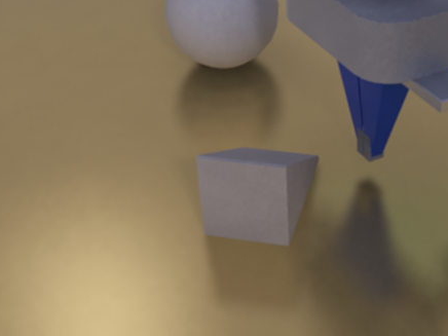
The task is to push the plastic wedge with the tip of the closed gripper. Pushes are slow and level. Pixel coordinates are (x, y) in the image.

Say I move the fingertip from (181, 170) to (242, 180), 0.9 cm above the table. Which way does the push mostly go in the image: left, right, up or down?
right

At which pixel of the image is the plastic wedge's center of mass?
(258, 182)

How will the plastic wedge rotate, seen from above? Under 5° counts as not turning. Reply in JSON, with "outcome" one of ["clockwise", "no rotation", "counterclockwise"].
{"outcome": "clockwise"}
